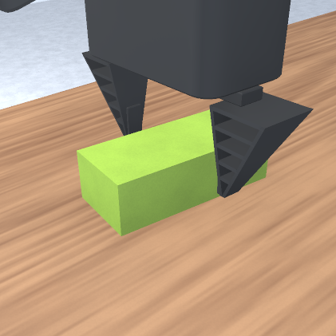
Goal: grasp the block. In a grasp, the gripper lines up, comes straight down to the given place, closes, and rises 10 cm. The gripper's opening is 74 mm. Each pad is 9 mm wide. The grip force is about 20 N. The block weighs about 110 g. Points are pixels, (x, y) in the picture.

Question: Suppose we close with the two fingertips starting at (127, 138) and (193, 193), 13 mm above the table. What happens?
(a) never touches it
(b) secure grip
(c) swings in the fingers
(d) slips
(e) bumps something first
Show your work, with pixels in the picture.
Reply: Way in: clear.
The fingers overlap it by 17 mm from their tips.
Width at the pads: 42 mm
Once gripped, the pads press on it head-on.
Weight: about 110 g
Center of mass: (175, 164), 6 mm horizontally from the middle of where it's gripped
The pads can hold that.
Answer: b
